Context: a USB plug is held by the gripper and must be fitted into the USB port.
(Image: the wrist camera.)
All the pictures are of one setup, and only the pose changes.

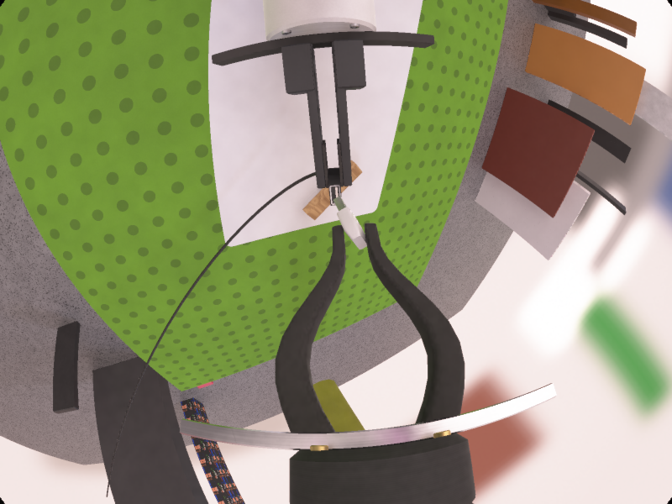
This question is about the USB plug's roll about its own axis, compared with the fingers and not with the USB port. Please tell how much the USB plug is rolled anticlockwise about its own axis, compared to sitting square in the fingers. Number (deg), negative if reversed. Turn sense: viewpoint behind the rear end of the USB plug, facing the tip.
21

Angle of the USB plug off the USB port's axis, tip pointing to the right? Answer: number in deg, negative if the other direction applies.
-16

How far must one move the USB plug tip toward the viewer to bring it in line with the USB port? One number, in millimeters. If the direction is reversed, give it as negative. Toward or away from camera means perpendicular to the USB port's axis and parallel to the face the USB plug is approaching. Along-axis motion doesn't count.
0

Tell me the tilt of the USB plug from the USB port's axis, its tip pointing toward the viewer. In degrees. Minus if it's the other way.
13

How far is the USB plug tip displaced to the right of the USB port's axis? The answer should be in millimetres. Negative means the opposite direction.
3
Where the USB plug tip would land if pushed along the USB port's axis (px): [339, 195]

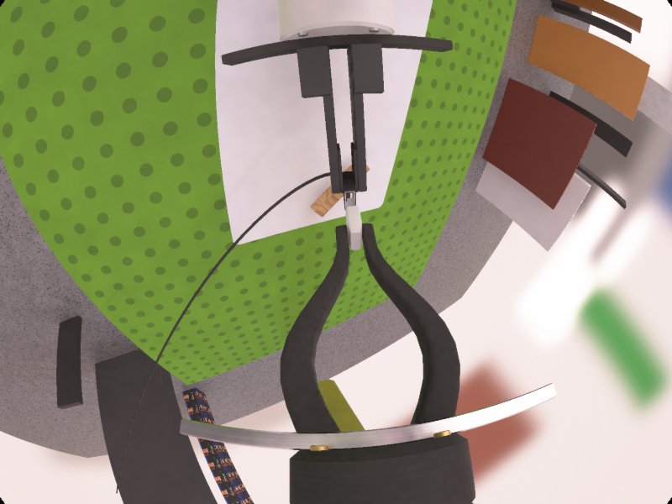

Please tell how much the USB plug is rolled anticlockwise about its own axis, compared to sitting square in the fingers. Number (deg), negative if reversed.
0

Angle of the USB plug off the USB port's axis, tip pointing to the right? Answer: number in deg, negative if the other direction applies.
0

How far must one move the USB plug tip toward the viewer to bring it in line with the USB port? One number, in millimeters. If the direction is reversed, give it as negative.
0

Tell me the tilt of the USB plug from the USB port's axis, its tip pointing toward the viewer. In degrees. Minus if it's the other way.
0

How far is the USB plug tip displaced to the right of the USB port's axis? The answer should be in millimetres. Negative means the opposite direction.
0
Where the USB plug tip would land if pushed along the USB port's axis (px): [350, 200]

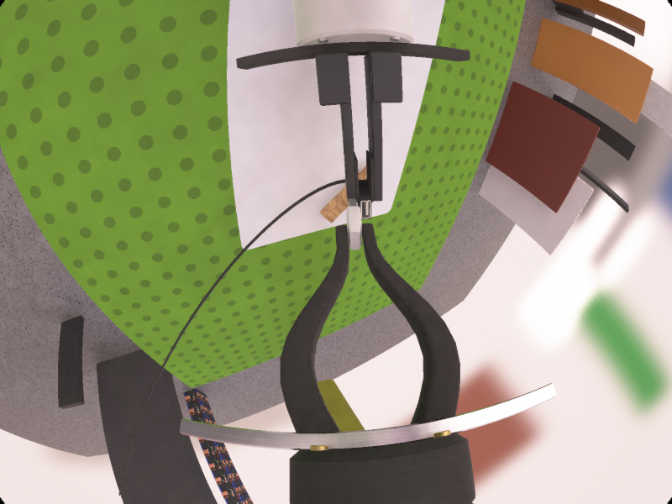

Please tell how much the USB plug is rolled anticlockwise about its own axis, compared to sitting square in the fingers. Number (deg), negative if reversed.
0

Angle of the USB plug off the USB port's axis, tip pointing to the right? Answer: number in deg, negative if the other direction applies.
2

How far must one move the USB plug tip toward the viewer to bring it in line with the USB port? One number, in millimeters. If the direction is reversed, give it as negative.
-5

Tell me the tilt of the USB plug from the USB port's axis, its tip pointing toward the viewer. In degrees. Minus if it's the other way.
-2

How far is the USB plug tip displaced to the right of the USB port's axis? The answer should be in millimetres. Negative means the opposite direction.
-7
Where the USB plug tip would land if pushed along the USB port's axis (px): [352, 205]

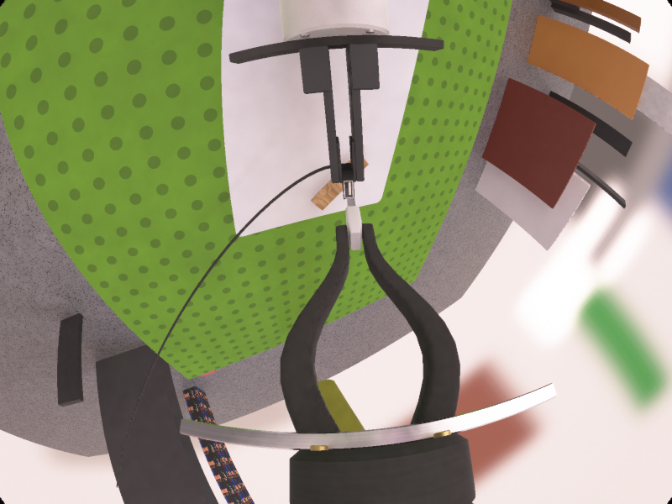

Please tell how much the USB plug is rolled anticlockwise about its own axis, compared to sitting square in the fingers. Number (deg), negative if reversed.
0

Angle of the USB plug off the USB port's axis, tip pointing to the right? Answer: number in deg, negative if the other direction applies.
0

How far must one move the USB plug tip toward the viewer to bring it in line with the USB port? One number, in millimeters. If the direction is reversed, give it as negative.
0

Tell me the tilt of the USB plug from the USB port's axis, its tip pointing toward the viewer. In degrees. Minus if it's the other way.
0
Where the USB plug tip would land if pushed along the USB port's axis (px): [348, 189]

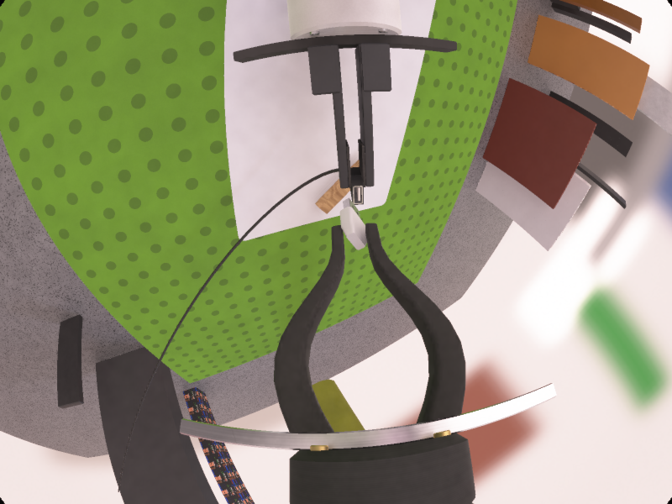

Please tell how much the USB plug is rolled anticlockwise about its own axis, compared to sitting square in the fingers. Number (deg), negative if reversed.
28

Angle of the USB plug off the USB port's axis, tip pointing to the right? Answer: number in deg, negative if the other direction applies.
0

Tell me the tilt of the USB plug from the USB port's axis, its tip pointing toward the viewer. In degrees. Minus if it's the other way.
0

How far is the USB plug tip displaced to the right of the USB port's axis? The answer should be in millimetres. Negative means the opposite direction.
-5
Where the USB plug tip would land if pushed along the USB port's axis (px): [349, 195]

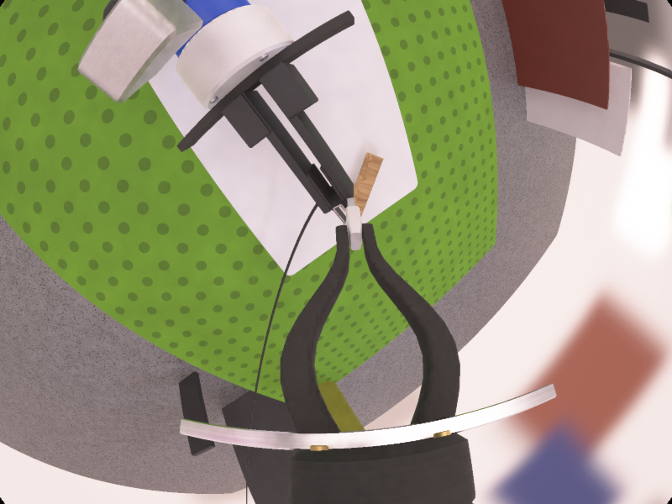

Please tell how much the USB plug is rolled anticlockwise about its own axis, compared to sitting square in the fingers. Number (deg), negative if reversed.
0

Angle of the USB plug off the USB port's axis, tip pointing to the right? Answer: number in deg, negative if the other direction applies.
0

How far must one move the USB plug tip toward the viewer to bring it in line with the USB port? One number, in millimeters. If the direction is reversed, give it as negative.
-5

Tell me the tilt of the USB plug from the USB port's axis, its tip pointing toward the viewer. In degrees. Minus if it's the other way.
0

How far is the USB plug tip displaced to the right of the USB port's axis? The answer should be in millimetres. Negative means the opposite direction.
5
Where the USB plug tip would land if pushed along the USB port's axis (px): [350, 205]
